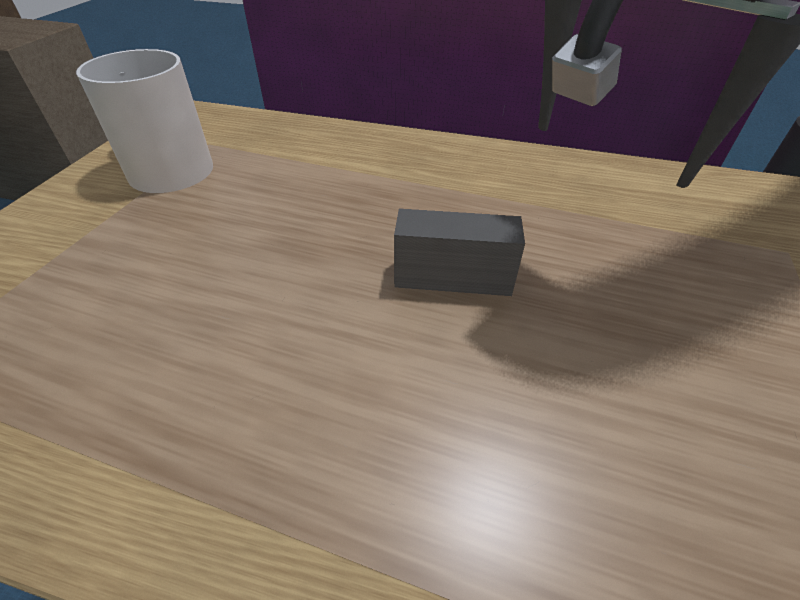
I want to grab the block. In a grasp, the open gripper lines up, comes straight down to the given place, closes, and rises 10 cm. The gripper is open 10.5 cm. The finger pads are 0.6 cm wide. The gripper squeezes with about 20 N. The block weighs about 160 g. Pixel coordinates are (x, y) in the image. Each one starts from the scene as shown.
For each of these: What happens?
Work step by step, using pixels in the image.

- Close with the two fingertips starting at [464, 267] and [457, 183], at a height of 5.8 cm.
Way in: clear.
Between the pads: nothing. They close 0.4 cm short of it.
Answer: The fingers miss it, and close on air.

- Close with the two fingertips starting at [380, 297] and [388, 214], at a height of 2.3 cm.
Way in: clear.
Between the pads: nothing. They close 0.5 cm to the side of it.
Answer: The fingers miss it, and close on air.

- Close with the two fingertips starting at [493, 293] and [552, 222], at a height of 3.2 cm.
Way in: clear.
The fingers overlap it by 2.1 cm from their tips.
They meet a corner or a slope.
That's too steep for friction to hold.
Answer: It slips out as the fingers close.
